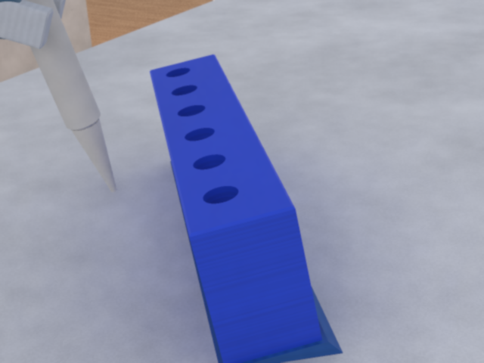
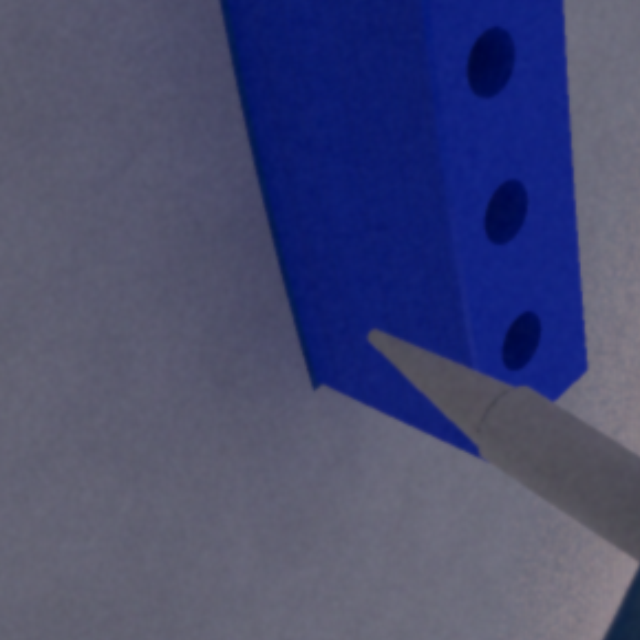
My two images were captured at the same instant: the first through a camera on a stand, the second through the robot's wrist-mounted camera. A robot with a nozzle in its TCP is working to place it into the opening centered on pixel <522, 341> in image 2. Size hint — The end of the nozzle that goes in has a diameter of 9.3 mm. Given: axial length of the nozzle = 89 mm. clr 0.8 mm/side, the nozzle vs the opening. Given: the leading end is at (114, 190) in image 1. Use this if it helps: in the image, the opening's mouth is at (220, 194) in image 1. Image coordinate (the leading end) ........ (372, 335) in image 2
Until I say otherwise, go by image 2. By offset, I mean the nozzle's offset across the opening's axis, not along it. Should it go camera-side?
No.
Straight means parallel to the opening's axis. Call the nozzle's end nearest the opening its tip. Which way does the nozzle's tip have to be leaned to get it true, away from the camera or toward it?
Away
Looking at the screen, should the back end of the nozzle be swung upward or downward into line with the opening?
upward
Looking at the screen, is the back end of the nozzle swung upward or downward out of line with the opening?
downward
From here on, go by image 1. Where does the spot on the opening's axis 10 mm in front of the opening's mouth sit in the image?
(213, 164)
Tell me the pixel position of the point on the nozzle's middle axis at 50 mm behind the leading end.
(53, 50)
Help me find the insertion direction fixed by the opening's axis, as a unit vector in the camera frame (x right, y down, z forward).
[0.20, 0.88, 0.43]
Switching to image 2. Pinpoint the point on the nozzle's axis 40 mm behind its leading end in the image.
(585, 474)
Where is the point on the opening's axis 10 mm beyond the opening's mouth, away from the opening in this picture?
(568, 359)
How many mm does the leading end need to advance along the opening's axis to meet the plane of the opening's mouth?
0.3 mm
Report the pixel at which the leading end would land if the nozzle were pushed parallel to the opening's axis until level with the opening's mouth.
(371, 334)
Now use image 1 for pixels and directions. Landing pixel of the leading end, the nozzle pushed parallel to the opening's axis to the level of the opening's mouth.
(114, 191)
